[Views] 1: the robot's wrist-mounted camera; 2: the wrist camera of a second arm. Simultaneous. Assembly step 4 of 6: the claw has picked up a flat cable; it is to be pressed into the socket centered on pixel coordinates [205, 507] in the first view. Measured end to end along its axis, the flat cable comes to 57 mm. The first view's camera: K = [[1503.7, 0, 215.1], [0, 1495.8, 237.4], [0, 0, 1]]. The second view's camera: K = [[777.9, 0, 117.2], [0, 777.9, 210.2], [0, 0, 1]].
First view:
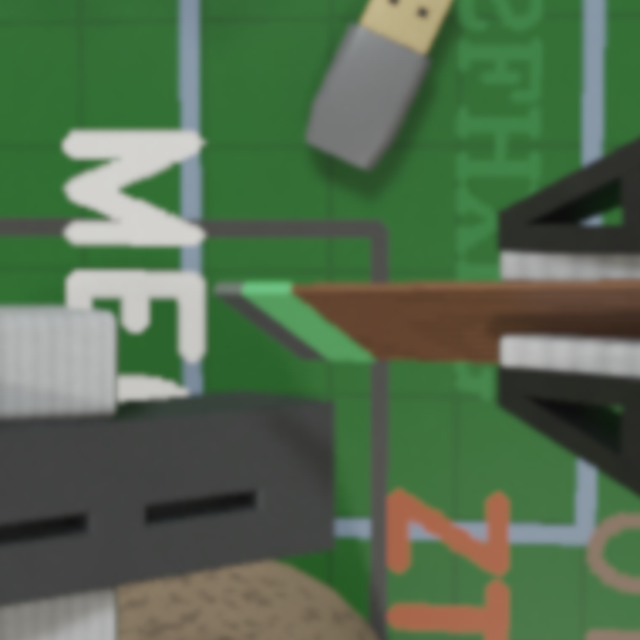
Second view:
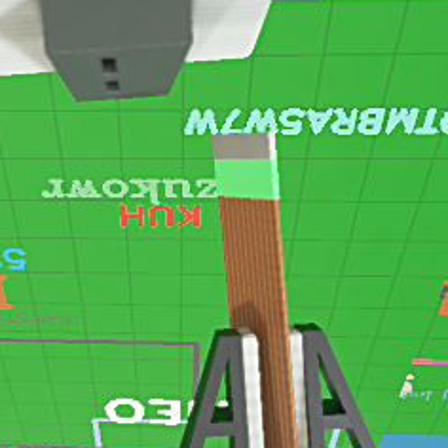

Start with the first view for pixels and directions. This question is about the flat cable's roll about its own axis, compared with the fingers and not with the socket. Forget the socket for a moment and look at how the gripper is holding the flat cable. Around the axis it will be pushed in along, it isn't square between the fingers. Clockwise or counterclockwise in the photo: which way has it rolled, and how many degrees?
clockwise, 30 degrees
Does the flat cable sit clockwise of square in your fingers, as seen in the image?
Yes
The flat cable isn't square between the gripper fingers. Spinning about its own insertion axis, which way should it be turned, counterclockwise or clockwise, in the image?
counterclockwise
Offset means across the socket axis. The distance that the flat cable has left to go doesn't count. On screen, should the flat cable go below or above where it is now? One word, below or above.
below
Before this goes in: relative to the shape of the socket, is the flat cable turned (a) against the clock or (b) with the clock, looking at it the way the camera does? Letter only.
b
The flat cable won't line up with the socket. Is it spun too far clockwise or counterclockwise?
It's spun 30° too far clockwise.
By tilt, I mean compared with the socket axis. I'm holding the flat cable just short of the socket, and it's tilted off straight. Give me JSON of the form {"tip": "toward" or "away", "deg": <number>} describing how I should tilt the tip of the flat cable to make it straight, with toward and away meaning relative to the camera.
{"tip": "away", "deg": 5}
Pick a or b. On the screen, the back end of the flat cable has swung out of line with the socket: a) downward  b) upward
b
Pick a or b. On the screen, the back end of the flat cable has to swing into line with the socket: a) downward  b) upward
a
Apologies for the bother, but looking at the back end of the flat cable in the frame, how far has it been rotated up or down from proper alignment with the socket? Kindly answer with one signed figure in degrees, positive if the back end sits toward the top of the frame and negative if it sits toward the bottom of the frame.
+3°
